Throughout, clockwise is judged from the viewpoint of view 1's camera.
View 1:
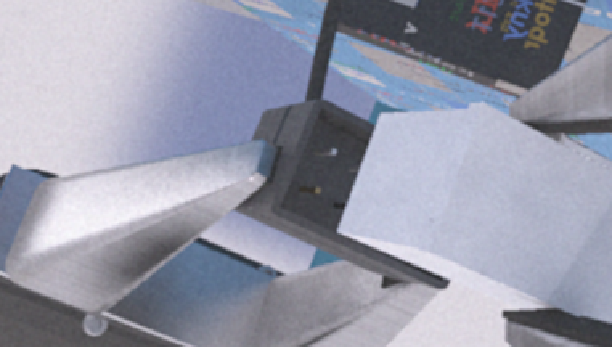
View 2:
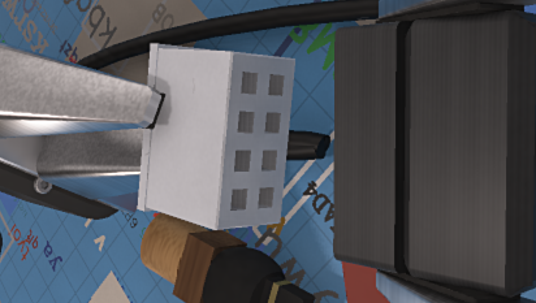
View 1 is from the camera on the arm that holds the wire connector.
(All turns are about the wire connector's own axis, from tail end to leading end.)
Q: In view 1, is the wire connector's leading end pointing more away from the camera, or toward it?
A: Away

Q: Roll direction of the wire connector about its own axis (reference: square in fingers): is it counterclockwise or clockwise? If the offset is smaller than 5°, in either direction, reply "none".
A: Clockwise
